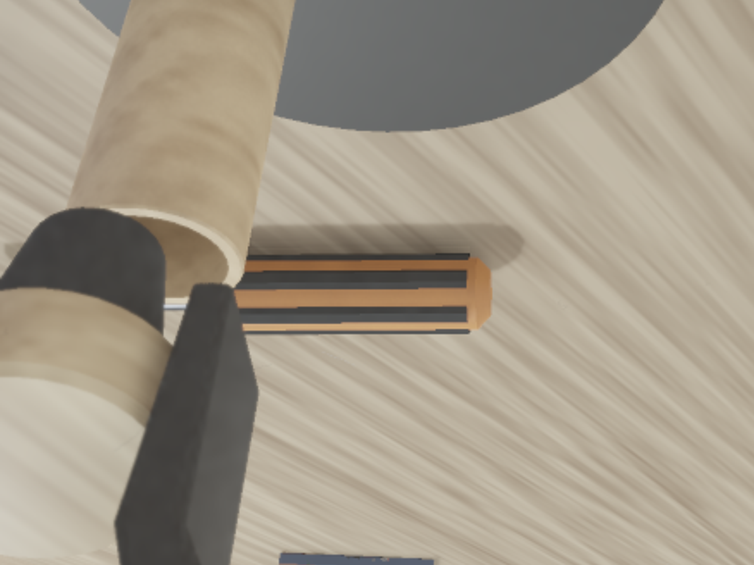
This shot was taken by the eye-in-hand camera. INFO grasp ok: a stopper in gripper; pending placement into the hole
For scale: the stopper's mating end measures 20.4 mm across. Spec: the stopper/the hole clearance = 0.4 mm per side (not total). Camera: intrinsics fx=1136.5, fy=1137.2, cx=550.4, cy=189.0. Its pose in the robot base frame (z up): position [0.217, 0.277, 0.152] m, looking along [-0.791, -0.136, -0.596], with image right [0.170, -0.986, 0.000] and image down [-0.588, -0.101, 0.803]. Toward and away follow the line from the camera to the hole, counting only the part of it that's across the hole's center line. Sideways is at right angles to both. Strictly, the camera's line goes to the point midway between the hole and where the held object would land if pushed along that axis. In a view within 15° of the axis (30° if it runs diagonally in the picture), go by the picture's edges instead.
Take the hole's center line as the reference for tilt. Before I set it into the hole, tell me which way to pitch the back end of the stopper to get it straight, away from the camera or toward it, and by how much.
Away from the camera by 19°

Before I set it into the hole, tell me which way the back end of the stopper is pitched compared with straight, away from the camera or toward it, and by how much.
Toward the camera by 19°

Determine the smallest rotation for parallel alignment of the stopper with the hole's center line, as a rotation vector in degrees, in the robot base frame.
[-4, -18, 0]

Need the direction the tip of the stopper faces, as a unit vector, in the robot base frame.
[-0.32, 0.06, -0.95]

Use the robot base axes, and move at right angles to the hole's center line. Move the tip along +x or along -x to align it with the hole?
-x

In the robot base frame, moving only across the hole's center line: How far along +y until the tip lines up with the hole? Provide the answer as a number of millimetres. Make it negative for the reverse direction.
-2

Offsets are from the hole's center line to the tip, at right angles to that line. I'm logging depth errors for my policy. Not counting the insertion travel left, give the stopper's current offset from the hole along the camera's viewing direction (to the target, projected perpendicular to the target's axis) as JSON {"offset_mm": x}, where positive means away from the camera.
{"offset_mm": -16}

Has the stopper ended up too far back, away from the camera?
No
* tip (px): [97, 260]
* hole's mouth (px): [151, 259]
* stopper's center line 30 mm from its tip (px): [35, 447]
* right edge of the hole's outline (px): [227, 275]
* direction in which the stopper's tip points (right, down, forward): [-0.11, -0.58, 0.81]
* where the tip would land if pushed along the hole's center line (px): [117, 186]
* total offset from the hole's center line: 17 mm
